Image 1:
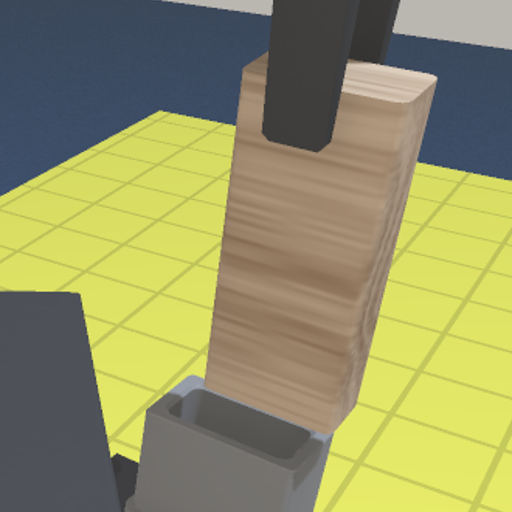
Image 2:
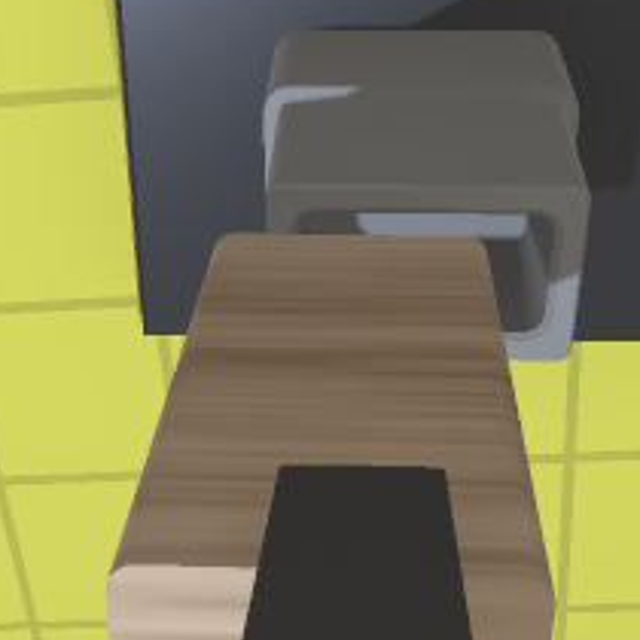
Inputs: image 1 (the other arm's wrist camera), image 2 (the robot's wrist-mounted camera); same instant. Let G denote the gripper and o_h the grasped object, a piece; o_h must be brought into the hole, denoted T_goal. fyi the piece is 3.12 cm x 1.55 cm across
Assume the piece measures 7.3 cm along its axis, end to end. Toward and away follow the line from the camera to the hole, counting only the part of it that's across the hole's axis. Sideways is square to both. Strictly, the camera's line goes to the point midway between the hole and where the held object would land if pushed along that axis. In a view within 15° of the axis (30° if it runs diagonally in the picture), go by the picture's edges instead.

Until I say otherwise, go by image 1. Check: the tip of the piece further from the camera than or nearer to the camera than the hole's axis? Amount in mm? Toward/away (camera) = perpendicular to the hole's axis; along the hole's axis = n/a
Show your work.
Image 1: tip at (278, 393), hole at (239, 419)
Image 2: tip at (348, 300), hole at (422, 277)
Let g be the gap along the axis, d the offset away from image 1's camera, and s the offset to the right in image 1
s ≈ 7.5 mm
In image 1 it looks 7.4 mm out along the axis: 0.84 g + 0.54 d - 0.01 s = 7.4
In image 2 it looks 1.9 mm out along the axis: 0.43 g + 0.88 d + 0.22 s = 1.9
Solving: g = 12.7 mm, d = -5.9 mm
Final answer: Nearer, 5.9 mm
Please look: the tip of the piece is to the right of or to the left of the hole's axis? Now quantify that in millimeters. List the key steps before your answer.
Tip at (278, 393), hole at (239, 419)
Gap along the axis ≈ 12.6 mm
Pushed straight in, it lands at (268, 438)
Its miss has a component of 32.9 px to the right
Scale that way ≈ 4.39 px/mm
Offset = 32.9 / 4.39 = 7.5 mm
Final answer: Right, 7.5 mm
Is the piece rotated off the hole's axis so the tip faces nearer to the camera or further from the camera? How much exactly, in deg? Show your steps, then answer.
If it were straight, the piece would be seen about 59° from end-on
It's seen about 53° from end-on
Its back end leans 59 - 53 = 6° nearer to the camera, so its tip points further from the camera
Final answer: Further, 6 degrees
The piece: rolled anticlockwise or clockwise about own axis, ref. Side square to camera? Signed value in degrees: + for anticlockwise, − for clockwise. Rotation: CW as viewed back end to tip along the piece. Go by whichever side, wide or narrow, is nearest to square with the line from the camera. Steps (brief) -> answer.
Across its tip, its midline runs from (216, 369) to (345, 418)
Square to the camera, that would run from (209, 382) to (351, 404)
So it's rolled about 20° clockwise
Final answer: -20
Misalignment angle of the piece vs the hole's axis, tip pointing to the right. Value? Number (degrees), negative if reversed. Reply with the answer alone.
+2
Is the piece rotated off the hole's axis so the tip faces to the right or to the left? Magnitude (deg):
Right, 2 degrees
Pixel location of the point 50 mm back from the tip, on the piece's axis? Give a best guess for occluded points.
(316, 191)
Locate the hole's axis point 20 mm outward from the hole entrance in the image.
(253, 347)
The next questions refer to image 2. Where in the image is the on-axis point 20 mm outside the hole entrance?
(427, 354)
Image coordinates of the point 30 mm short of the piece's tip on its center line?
(342, 408)
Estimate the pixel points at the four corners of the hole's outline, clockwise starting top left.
(295, 215), (557, 217), (543, 335), (296, 332)
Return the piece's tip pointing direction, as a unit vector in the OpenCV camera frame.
[0.07, -0.53, 0.85]
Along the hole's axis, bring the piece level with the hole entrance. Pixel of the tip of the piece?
(350, 253)
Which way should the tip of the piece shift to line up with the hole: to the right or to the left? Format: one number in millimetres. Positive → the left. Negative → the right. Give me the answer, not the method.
-8.9
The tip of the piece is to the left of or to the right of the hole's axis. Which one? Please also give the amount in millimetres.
Left, 8.9 mm
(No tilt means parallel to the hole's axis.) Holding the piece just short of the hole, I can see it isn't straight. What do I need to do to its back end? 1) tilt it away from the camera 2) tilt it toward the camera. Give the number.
1
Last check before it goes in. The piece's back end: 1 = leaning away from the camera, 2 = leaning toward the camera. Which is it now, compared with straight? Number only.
2
